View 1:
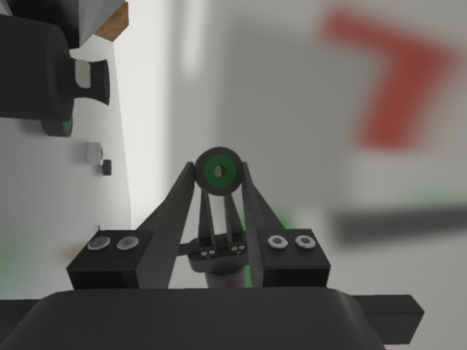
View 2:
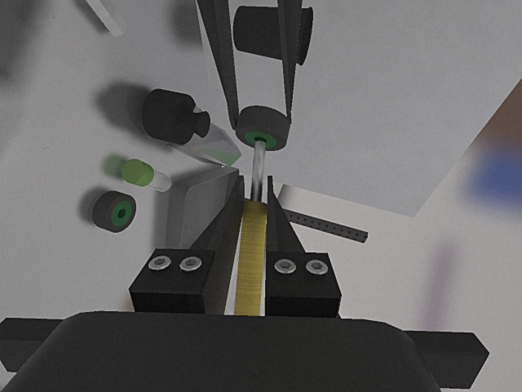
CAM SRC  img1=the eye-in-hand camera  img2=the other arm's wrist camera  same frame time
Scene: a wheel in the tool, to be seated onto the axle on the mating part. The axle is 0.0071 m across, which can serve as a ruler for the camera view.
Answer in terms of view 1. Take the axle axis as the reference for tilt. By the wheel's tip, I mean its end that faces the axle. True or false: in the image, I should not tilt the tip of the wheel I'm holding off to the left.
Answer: True
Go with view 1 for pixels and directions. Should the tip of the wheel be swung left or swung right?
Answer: It should be swung right.
